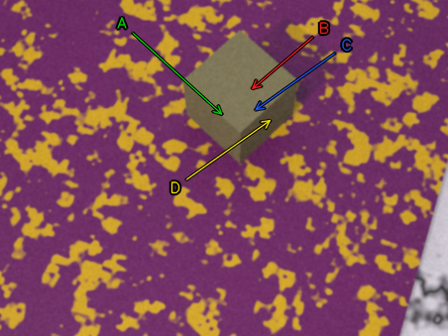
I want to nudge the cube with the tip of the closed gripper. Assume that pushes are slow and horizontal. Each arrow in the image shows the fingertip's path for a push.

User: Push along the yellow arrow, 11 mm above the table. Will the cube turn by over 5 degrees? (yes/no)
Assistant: yes
